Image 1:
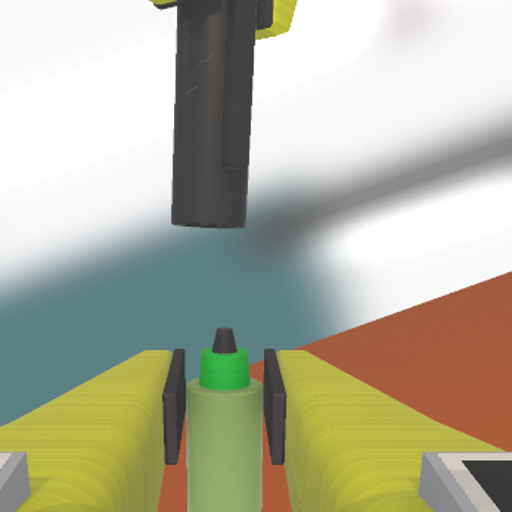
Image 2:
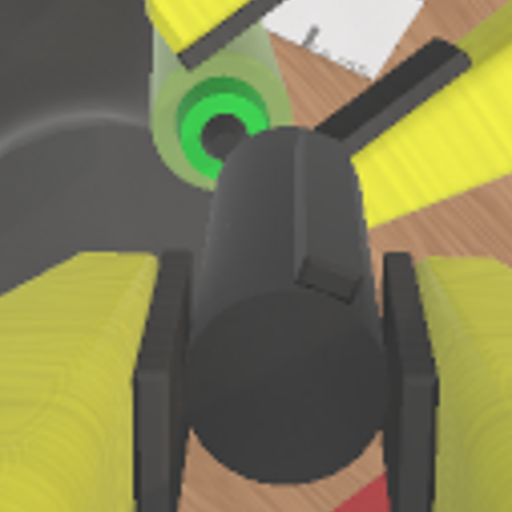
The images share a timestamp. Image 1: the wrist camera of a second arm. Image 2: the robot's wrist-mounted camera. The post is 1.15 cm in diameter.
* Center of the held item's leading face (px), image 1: x=208, y=226
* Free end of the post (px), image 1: x=224, y=328
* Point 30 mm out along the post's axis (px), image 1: x=224, y=186
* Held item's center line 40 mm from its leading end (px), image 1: x=216, y=14
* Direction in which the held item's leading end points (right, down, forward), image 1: [-0.04, 0.98, 0.17]
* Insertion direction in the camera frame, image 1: [0.00, 0.97, 0.23]
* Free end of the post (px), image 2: x=226, y=147
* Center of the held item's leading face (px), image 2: x=288, y=198
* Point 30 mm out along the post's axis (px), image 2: x=237, y=220
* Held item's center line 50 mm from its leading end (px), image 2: x=285, y=375
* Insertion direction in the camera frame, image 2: [-0.08, -0.32, 0.95]
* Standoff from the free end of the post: 21.9 mm
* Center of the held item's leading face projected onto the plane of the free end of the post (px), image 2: x=274, y=147
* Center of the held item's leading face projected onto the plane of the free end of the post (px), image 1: x=209, y=332
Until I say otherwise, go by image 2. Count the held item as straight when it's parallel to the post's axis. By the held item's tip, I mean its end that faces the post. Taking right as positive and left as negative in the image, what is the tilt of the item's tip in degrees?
4°
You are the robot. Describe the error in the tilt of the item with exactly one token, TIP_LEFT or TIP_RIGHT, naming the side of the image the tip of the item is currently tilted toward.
TIP_RIGHT
